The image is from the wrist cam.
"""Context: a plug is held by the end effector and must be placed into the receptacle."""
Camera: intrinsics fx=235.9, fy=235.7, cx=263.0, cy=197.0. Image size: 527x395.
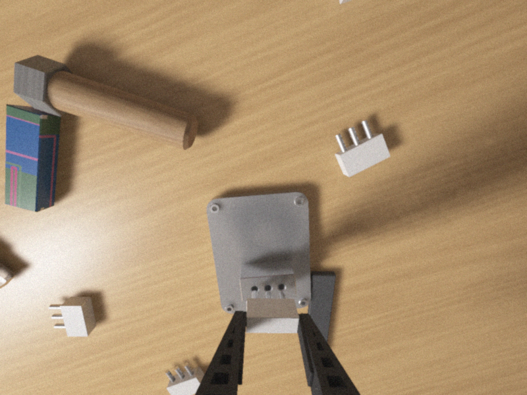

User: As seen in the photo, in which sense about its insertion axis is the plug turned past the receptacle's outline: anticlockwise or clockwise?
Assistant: clockwise

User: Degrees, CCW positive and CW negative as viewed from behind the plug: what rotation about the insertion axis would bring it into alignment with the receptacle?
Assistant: 8°

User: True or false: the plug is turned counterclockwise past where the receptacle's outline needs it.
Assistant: False

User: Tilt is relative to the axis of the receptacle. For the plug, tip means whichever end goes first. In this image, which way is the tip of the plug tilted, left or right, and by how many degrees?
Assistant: Left, 2 degrees

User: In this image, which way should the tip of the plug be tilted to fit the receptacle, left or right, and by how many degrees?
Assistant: Right, 2 degrees

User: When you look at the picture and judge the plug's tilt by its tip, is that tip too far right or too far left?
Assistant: The tip is too far left.
